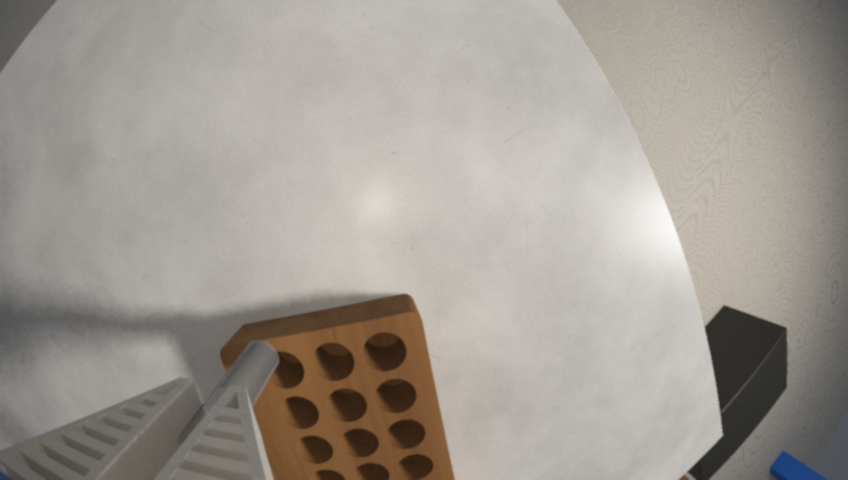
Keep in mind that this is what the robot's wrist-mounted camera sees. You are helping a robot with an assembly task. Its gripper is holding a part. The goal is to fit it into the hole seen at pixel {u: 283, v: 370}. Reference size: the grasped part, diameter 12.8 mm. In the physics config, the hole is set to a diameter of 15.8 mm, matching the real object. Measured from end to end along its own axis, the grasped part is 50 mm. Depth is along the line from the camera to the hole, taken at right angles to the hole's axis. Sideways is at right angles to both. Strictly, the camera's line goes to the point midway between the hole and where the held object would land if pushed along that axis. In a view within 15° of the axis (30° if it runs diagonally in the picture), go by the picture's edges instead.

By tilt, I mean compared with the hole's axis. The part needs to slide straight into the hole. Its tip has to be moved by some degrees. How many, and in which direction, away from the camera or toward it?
10 degrees, away from the camera.
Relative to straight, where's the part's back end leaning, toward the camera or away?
It's leaning away from the camera.
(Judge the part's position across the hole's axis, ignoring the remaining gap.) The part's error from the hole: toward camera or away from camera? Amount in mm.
Toward camera, 3.4 mm.
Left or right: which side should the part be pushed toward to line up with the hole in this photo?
right
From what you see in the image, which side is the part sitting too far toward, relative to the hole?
The left
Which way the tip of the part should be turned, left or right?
It should be turned to the left.
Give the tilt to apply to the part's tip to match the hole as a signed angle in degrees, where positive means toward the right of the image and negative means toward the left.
-3°
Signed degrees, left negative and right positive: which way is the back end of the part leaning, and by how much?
-3°
